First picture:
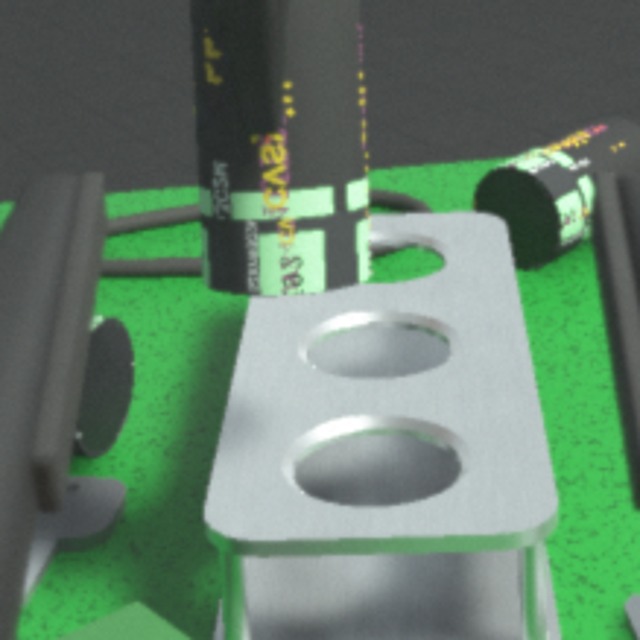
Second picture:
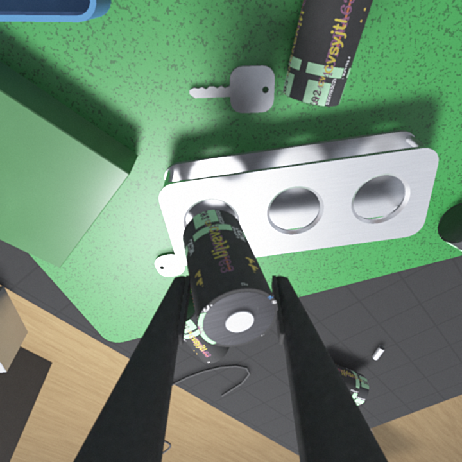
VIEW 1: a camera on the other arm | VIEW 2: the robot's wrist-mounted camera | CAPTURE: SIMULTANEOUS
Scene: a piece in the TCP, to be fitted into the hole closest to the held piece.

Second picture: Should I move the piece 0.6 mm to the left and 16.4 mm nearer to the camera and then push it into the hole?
No. That move goes the wrong way. Swing the piece's rear end 10° to the left and 3° further from the camera, pivoting on its tip. Move the piece 0.6 mm to the left and 16.4 mm further from the camera. Then push it straight in.
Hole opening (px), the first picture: [376, 458]
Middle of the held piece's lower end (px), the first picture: [287, 279]
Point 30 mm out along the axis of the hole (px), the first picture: [370, 315]
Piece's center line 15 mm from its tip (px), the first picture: [284, 203]
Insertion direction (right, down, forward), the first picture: [0.04, 0.98, 0.18]
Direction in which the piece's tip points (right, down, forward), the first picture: [0.05, 1.00, 0.00]
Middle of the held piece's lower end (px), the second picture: [212, 235]
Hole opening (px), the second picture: [211, 223]
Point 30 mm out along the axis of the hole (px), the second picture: [211, 251]
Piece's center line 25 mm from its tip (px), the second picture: [221, 264]
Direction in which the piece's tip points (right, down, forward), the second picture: [-0.23, -0.54, 0.81]
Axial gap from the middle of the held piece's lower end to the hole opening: 36.4 mm
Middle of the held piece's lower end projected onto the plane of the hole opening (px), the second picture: [212, 201]
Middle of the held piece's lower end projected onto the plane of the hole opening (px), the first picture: [296, 452]
